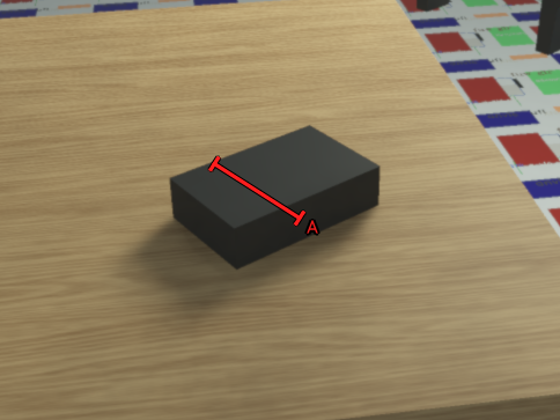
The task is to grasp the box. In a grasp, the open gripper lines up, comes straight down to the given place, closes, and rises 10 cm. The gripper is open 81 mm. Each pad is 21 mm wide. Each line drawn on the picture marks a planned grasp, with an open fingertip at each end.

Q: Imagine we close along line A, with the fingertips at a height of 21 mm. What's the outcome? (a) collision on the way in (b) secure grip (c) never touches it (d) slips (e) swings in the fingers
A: b
